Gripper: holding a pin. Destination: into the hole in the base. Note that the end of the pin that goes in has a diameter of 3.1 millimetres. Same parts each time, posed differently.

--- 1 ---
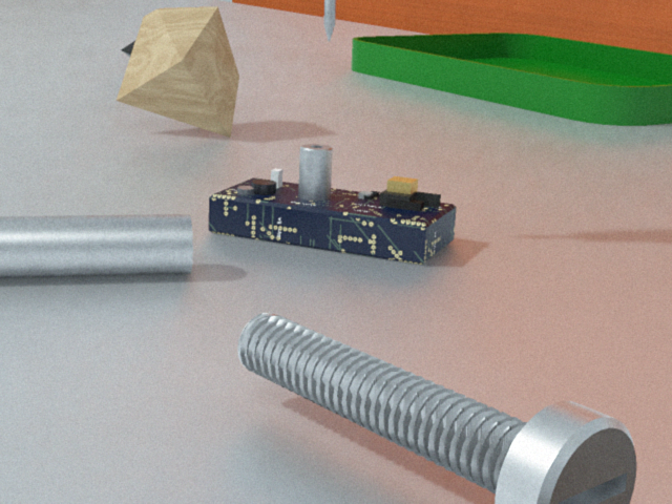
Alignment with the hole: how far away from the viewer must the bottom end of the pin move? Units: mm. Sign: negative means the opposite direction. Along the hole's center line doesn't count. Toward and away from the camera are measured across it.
-0.1

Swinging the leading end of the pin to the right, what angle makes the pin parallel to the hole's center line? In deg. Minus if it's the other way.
0
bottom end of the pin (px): [329, 41]

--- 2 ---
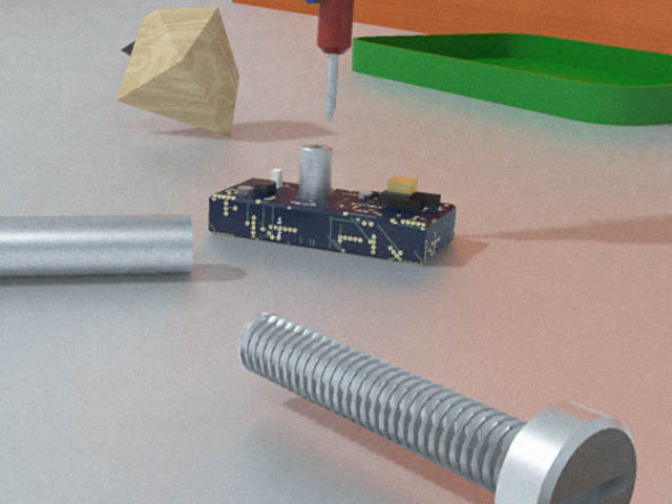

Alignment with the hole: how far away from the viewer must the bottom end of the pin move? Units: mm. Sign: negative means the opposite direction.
-0.2

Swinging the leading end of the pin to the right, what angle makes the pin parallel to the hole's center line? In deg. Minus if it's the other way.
1
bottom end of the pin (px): [329, 123]

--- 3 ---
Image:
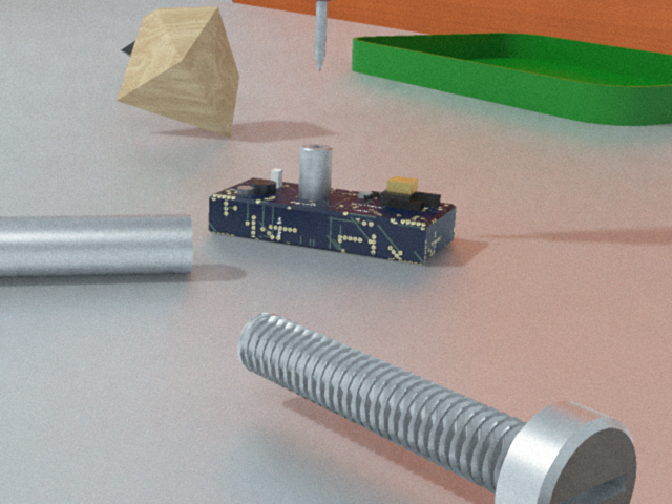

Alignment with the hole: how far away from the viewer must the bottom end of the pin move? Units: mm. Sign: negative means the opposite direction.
0.0

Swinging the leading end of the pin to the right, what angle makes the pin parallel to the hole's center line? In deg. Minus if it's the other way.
0
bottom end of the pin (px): [319, 71]

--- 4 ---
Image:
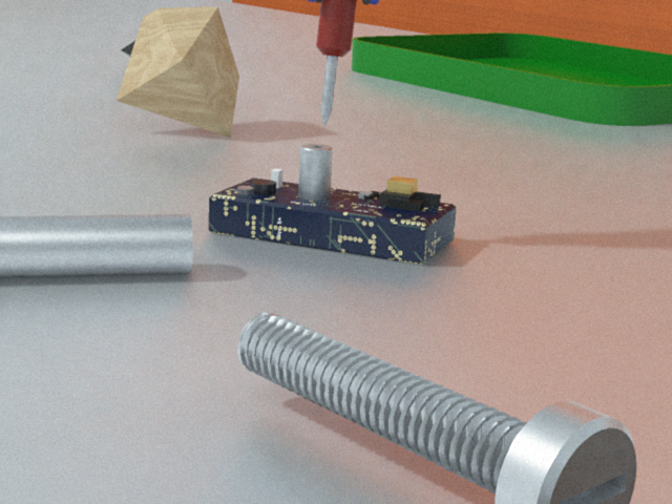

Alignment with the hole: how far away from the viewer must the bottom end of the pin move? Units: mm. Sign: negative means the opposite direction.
6.1

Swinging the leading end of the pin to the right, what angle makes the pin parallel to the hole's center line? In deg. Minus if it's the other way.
4
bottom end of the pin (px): [324, 126]

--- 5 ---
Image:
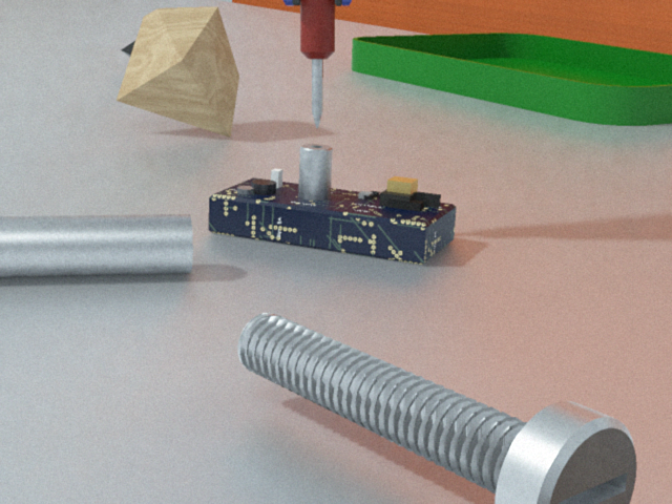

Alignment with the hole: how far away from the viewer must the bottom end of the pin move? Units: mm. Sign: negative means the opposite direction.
-1.1

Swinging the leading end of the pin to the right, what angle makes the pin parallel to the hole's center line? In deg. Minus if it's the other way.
-2
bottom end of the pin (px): [317, 128]

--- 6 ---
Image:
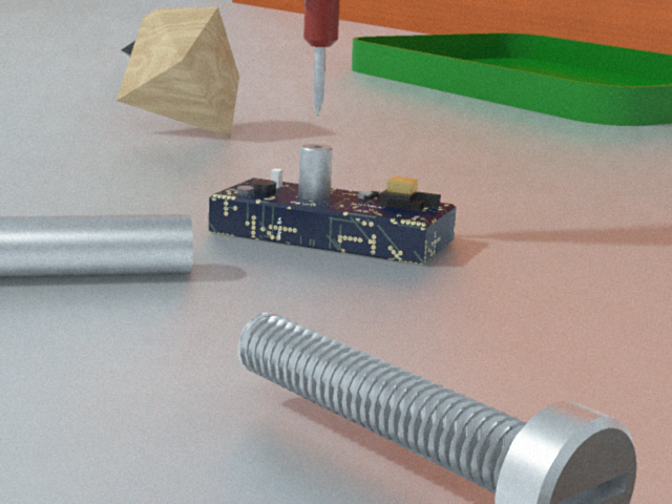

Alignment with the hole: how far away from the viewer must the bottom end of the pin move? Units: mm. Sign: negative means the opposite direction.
0.0

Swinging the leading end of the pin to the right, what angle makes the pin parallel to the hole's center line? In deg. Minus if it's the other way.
0
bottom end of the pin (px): [317, 115]
